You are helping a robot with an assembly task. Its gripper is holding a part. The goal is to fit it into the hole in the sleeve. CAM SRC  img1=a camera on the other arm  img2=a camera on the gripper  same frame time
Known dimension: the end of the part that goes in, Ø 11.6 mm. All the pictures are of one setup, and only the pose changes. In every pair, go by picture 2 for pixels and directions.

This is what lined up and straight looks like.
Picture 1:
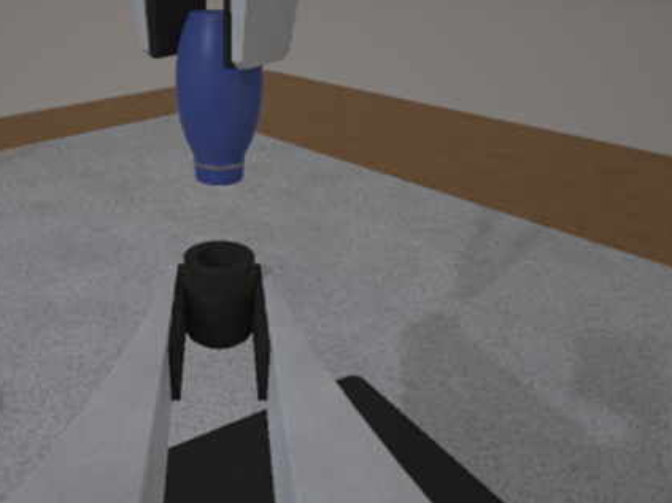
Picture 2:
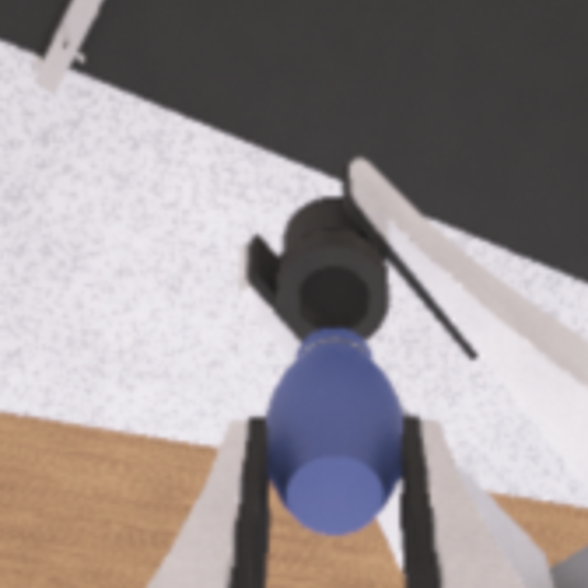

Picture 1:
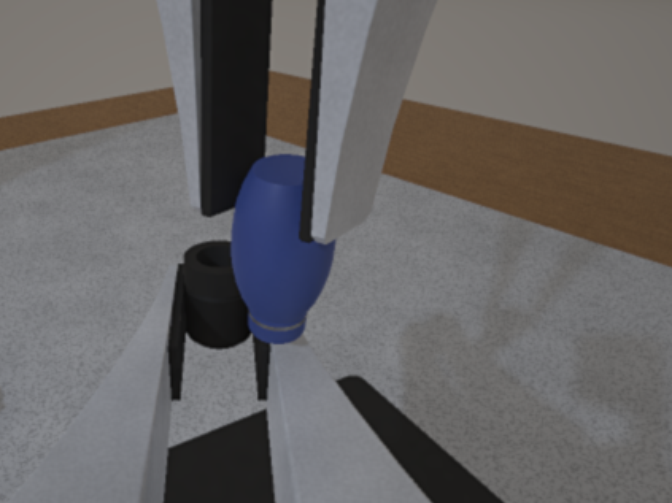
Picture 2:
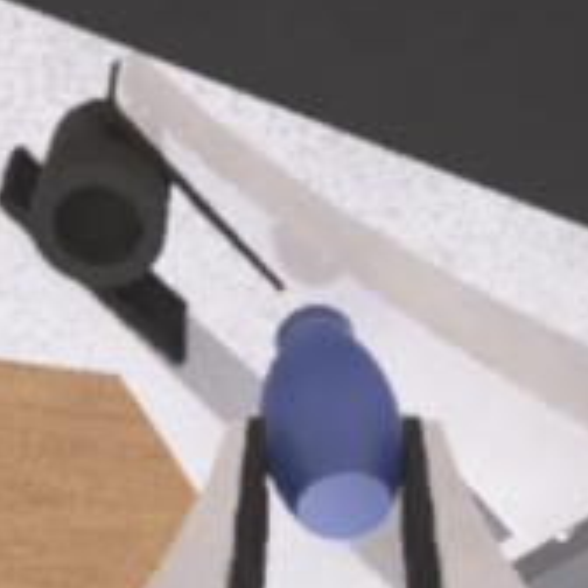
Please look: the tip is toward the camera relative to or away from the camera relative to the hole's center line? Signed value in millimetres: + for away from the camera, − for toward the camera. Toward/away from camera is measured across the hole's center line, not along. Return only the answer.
14.6
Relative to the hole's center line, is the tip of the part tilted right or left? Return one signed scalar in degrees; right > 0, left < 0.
-4
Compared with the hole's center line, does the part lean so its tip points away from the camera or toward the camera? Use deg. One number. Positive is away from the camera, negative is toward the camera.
-5

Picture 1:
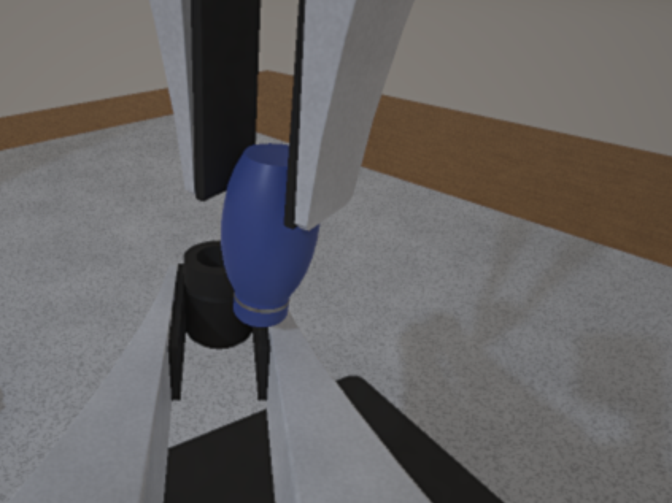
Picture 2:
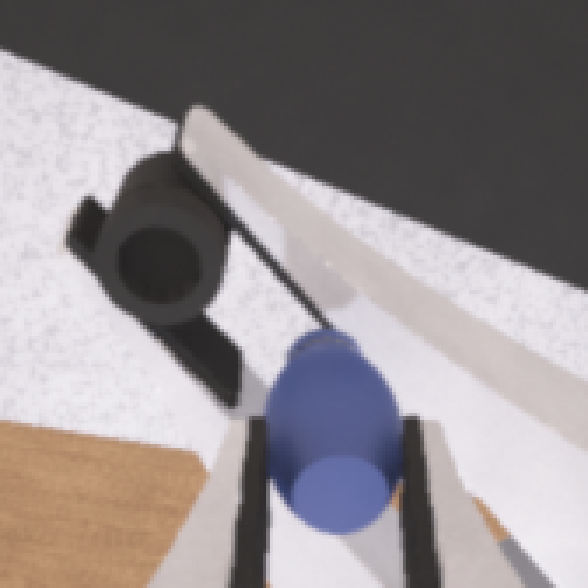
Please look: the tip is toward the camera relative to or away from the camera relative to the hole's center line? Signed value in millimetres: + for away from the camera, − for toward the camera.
11.0
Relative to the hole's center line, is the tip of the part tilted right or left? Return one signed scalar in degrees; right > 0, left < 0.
-3

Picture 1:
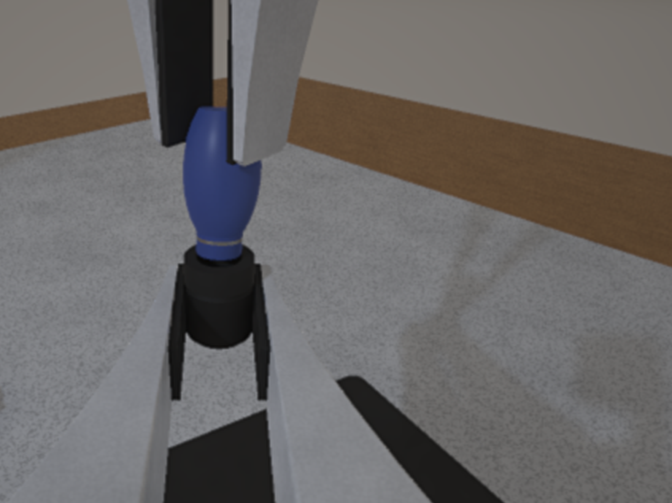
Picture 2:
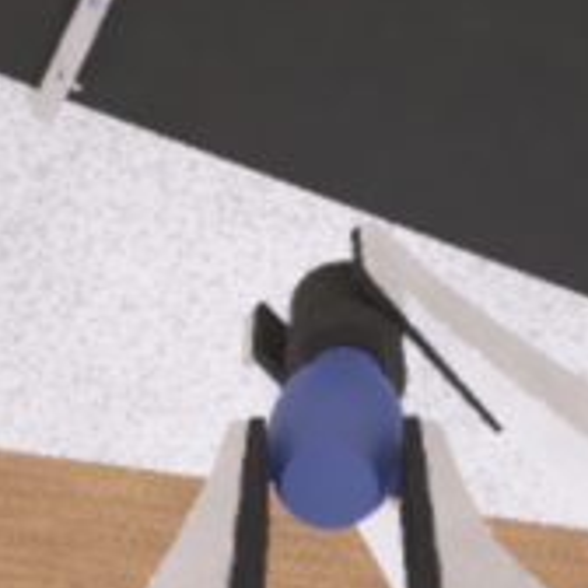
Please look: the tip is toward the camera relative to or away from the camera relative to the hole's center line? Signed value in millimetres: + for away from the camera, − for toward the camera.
0.0
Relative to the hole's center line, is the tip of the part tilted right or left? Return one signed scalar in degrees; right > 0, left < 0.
4
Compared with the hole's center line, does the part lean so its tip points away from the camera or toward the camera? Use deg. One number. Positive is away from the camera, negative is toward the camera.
8
